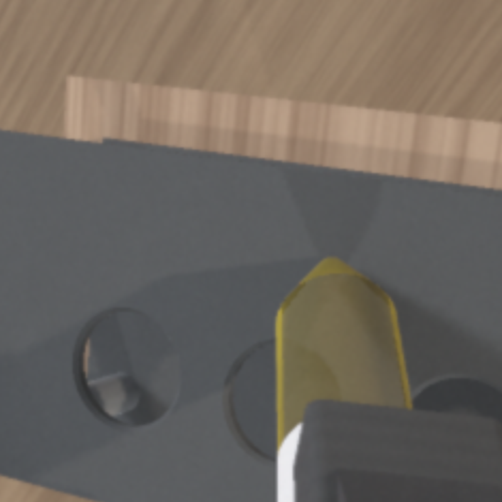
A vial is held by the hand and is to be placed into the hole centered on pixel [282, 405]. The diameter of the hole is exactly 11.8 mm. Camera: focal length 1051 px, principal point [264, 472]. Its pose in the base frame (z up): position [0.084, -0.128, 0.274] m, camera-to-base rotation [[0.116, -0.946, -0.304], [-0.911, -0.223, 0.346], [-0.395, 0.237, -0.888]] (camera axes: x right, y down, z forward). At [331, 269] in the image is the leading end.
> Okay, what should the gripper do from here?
Tilt the vial's back end 33° toward the top of the picture and 12° to the far side, pivoting on its leading end. Shift the vial 10.3 mm toward the bottom of the picture and 9.3 mm to the far side. Then guide it straight in.

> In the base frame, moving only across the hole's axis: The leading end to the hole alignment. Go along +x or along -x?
-x

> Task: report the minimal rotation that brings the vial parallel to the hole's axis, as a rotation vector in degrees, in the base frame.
[-25, 24, 0]

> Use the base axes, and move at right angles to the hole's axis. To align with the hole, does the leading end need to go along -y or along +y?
+y

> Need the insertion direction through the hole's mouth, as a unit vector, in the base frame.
[0.00, 0.00, -1.00]

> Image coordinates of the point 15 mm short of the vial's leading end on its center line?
[340, 368]

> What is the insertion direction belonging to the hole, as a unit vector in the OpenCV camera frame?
[0.39, -0.24, 0.89]

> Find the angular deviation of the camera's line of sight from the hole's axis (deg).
25°

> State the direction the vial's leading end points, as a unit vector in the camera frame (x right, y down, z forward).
[0.00, -0.66, 0.75]

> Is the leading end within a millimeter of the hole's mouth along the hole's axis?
yes

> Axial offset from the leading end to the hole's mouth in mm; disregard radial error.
0.9 mm

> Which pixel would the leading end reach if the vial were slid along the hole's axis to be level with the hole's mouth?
[334, 268]

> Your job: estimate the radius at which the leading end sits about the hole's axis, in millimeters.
13.9 mm
